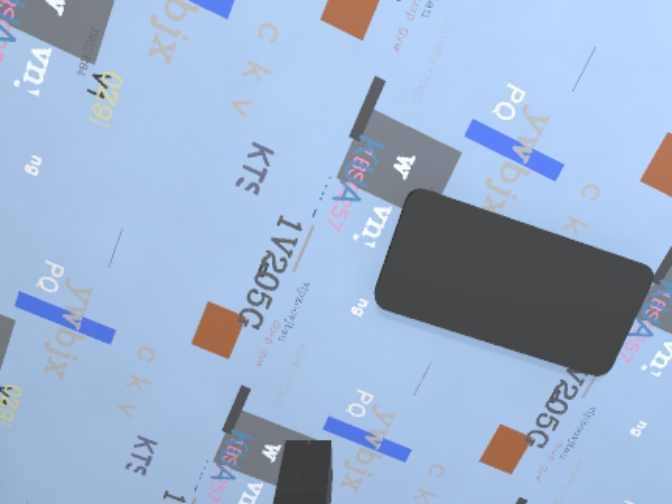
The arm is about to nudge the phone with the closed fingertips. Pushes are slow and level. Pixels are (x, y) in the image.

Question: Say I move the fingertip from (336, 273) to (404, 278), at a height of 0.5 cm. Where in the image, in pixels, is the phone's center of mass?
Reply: (512, 285)

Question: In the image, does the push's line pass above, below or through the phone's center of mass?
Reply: Through it

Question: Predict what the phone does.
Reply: It slides along with almost no turn.
